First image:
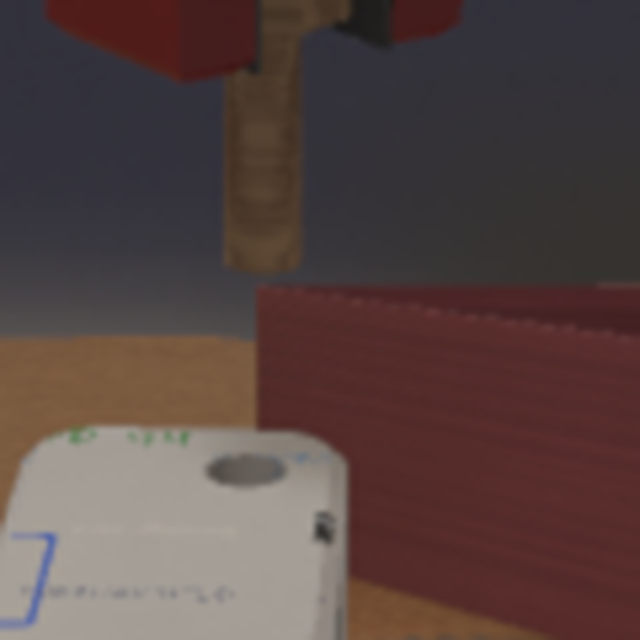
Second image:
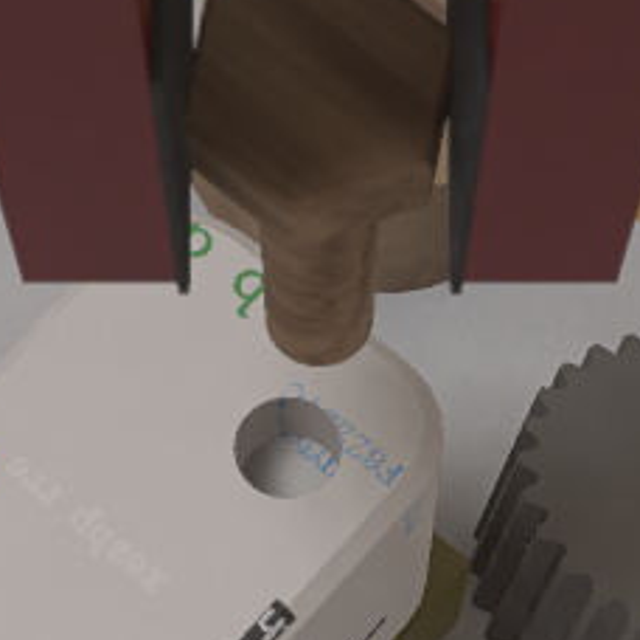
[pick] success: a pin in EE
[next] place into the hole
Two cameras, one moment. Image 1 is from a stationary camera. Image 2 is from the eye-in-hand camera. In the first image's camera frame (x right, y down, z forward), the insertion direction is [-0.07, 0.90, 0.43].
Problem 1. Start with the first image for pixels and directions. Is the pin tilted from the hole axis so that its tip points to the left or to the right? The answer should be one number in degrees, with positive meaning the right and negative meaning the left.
-0.7

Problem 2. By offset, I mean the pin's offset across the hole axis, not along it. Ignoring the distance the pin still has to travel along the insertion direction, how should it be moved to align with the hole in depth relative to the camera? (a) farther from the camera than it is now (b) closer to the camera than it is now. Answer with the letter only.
b

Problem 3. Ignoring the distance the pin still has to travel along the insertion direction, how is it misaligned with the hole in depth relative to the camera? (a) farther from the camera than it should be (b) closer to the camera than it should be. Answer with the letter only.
a

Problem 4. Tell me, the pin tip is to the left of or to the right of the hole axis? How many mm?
right, 2 mm

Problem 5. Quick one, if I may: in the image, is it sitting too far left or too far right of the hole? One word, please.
right
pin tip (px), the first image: (262, 261)
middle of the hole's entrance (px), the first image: (246, 470)
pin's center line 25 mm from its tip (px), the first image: (263, 36)
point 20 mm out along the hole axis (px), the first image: (244, 301)
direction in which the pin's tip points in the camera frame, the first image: [-0.08, 0.90, 0.44]
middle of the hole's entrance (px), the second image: (287, 447)
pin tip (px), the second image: (319, 315)
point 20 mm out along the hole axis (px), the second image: (282, 344)
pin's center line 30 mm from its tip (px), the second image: (319, 99)
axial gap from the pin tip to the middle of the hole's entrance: 24 mm
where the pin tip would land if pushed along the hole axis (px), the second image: (321, 442)
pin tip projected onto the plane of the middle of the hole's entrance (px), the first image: (264, 463)
